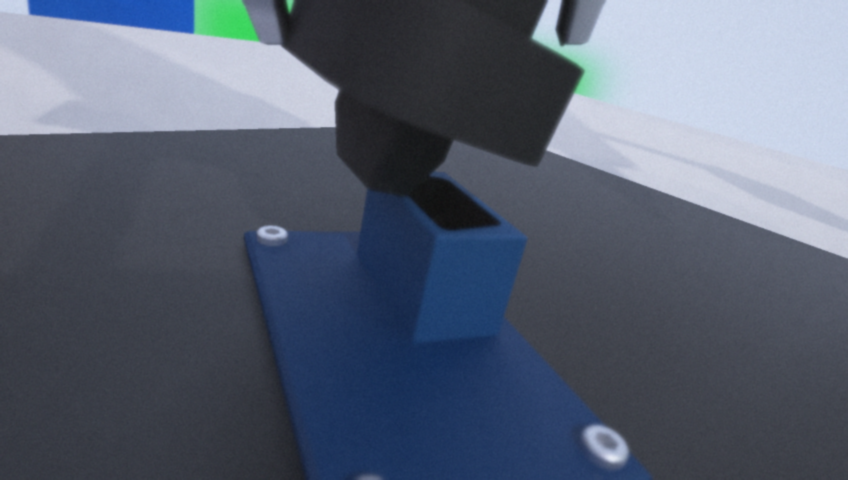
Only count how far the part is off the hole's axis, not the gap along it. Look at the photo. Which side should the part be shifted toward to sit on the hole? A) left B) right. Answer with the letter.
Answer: B
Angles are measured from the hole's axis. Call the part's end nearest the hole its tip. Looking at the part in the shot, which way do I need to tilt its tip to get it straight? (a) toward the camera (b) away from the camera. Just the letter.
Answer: b
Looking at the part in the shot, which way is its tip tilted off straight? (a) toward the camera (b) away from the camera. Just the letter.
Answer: a
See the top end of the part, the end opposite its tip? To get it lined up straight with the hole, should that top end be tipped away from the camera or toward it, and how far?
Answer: Toward the camera, 5 degrees.
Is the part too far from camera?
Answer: Yes
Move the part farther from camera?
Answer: No
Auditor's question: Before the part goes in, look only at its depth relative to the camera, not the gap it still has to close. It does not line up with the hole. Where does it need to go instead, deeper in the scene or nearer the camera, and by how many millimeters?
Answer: Nearer the camera, 1.6 mm
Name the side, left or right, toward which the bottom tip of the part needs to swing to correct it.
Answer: right
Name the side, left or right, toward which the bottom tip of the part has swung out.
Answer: left
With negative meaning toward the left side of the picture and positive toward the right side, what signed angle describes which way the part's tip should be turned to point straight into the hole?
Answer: +11°
